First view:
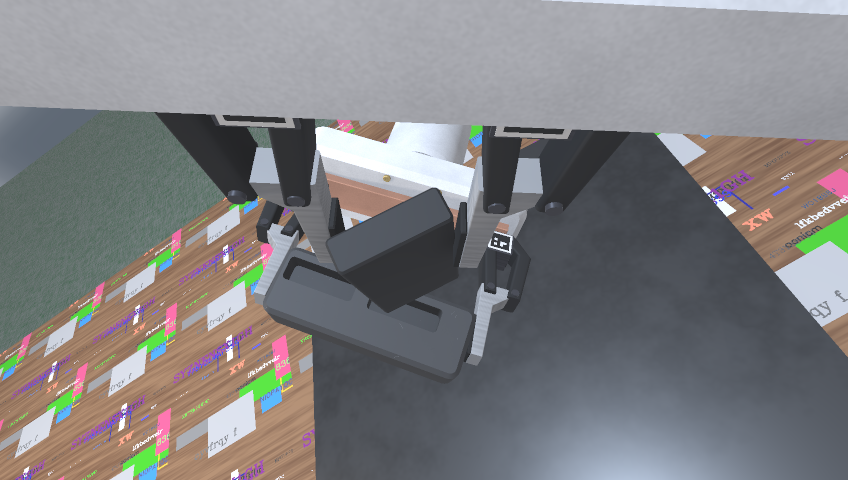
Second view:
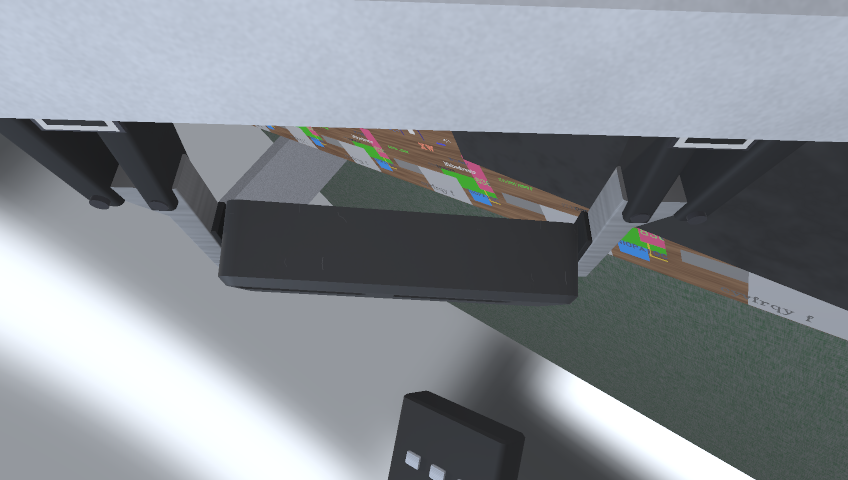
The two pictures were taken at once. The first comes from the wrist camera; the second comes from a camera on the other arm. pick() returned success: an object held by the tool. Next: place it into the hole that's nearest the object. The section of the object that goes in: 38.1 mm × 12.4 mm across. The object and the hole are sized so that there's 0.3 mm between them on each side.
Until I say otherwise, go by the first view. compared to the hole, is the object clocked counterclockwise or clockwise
counterclockwise

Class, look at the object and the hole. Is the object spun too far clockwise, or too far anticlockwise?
anticlockwise

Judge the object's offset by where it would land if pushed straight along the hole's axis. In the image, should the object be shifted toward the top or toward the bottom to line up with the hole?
Toward the bottom

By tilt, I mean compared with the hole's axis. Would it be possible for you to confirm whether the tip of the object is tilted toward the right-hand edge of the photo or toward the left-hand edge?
It is tilted toward the right-hand edge.

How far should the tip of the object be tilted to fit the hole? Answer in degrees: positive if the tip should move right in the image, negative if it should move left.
-10°

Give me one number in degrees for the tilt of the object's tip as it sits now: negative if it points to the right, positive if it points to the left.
-10°

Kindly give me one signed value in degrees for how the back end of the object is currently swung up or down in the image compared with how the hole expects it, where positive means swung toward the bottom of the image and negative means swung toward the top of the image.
+6°

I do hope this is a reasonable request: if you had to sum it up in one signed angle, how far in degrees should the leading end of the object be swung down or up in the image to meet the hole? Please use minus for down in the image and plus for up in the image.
-6°

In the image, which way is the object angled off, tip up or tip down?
Tip up

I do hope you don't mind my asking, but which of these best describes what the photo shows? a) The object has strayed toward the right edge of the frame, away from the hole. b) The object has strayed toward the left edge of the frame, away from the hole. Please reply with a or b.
a

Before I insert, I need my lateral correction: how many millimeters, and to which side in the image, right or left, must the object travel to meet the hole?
4.3 mm, left

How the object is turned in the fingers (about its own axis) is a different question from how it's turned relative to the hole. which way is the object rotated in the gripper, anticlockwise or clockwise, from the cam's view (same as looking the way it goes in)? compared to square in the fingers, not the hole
anticlockwise
